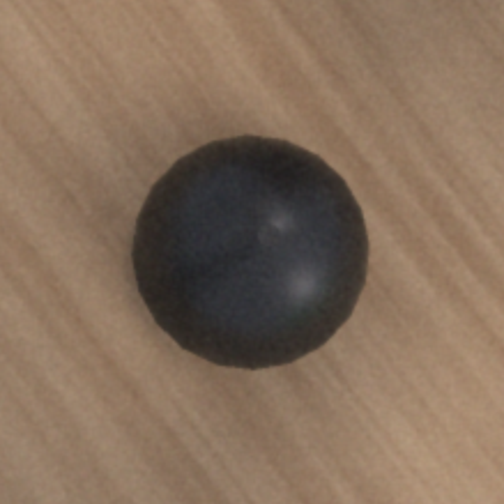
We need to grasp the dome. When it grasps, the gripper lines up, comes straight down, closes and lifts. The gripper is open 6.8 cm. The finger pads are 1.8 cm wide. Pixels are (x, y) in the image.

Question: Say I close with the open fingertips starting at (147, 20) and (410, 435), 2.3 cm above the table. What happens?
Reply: The fingers miss it, and close on air.
